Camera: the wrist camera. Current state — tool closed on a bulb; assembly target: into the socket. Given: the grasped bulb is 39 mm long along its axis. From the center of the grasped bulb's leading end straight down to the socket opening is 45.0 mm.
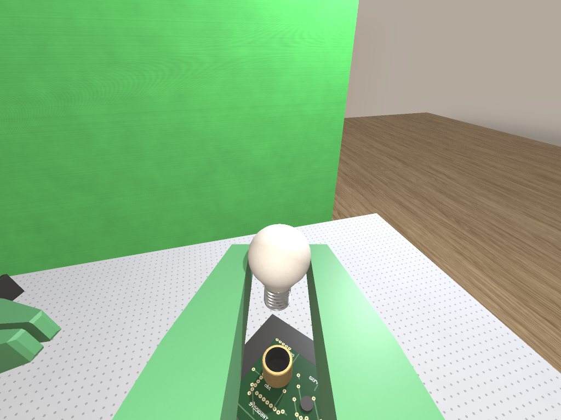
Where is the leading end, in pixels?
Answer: (276, 300)
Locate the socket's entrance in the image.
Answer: (277, 359)
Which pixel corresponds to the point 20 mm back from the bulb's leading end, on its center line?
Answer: (278, 268)
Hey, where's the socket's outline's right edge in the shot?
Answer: (289, 358)
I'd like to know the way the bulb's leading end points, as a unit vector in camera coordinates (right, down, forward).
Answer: [-0.04, 0.85, 0.52]
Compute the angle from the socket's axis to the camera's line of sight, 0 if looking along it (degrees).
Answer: 29
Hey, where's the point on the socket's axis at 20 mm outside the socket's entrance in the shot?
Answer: (277, 336)
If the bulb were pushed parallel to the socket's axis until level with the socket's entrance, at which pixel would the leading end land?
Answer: (277, 356)
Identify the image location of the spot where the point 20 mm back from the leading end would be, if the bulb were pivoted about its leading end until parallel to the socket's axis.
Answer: (276, 267)
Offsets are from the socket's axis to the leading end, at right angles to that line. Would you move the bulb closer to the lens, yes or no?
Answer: Yes
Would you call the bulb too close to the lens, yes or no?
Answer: No
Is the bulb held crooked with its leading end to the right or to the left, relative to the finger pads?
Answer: left
